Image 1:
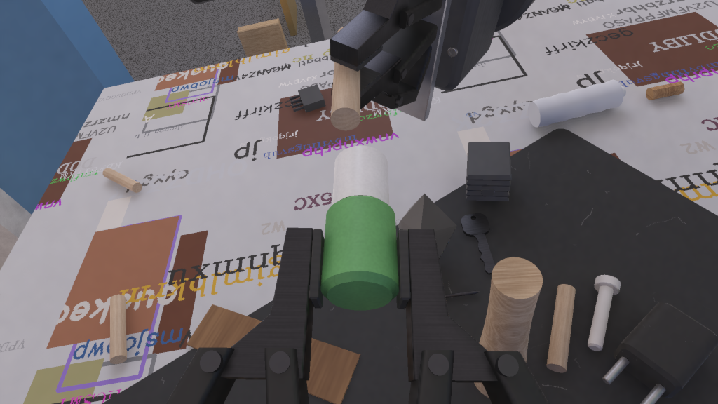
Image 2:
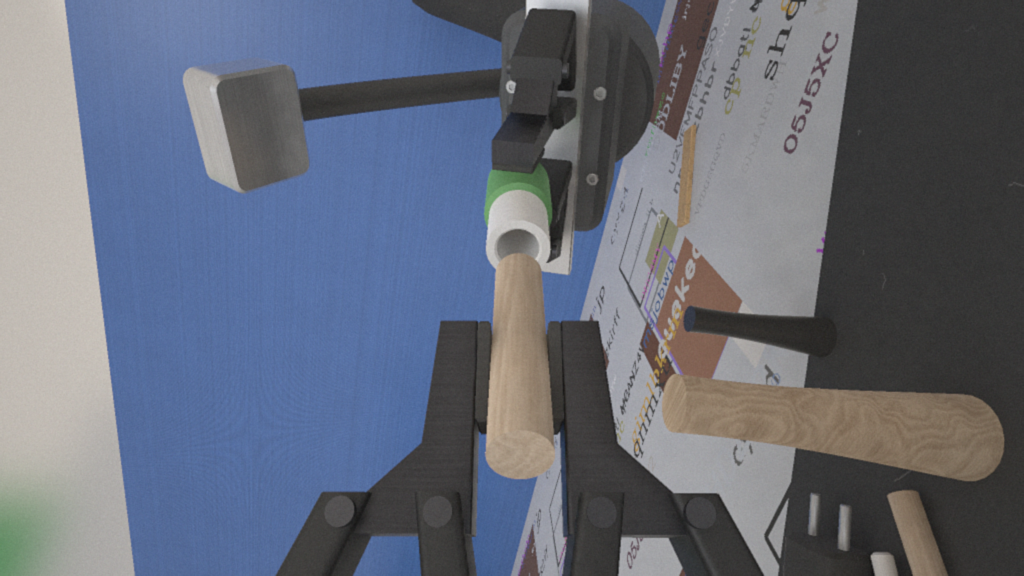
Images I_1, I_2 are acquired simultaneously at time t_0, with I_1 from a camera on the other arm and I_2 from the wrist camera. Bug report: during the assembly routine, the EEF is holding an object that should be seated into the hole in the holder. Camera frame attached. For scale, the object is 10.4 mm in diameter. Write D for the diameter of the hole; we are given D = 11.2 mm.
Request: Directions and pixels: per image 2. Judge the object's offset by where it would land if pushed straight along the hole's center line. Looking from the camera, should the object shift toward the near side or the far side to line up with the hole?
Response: Far side
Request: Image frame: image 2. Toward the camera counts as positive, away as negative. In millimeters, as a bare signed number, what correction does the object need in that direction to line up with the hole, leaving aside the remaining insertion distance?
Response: -6
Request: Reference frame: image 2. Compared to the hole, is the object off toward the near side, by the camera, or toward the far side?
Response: Toward the near side, 6 mm.
